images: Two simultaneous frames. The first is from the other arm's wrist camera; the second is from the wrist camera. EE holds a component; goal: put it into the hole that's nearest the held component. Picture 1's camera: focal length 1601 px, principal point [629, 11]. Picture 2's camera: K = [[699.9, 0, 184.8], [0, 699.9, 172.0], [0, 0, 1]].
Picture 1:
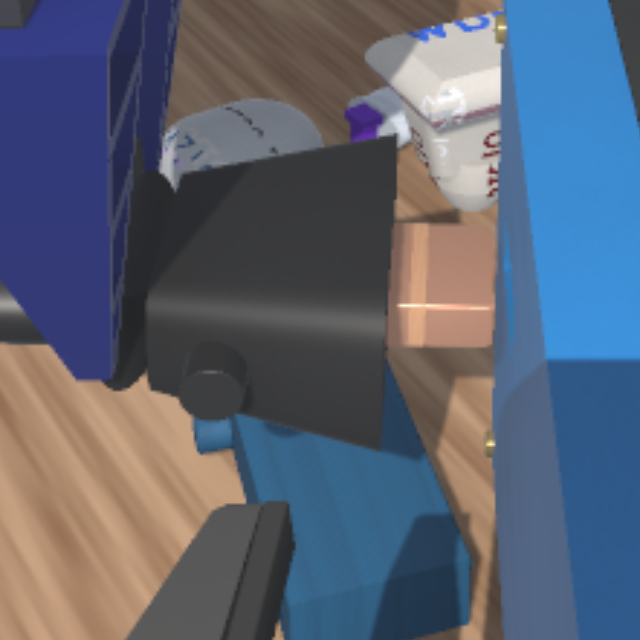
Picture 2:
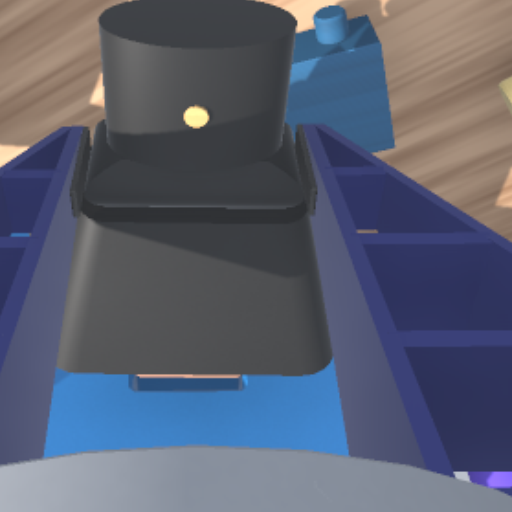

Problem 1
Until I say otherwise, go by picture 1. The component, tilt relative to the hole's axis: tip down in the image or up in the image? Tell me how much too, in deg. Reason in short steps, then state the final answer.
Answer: Tip at [492, 285]
50 mm back along its center line: [170, 276]
If it were straight, that would be at [169, 292]
The difference has a component of 16.1 px up in the image
At about 6.52 px/mm, that's 16.1 / 6.52 = 2.5 mm
Its tail end leans asin(2.5 / 50) = 3° that way, so its tip points down in the image
Answer: Down, 3 degrees

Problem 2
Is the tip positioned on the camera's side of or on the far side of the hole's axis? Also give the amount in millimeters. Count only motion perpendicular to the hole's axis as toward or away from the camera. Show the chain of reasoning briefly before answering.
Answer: Picture 1: tip at [492, 285], hole at [509, 285]
Picture 2: tip at [188, 362], hole at [187, 369]
Let g be the gap along the axis, d the offset away from picture 1's camera, and s the offset downward in picture 1
s ≈ -0.2 mm
In picture 1 it looks 2.7 mm out along the axis: 1.0 g + 0.06 d = 2.7
In picture 2 it looks 0.2 mm across the axis (right is positive): 0.82 d - 0.58 s = 0.2
Solving: g = 2.7 mm, d = 0.1 mm
Answer: Far side, 0.1 mm
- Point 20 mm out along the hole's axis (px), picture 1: [382, 289]
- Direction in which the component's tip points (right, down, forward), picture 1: [0.99, 0.05, 0.13]
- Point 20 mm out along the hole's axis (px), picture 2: [186, 307]
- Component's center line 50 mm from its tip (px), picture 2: [193, 185]
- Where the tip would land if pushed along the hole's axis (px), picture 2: [188, 369]
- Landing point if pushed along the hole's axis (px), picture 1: [508, 284]

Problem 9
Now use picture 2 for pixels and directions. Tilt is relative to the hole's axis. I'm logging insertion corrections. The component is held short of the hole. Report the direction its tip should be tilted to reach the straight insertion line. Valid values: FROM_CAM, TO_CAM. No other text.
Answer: TO_CAM

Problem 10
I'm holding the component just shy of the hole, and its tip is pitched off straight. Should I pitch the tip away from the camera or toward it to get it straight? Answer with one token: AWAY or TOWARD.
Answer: TOWARD
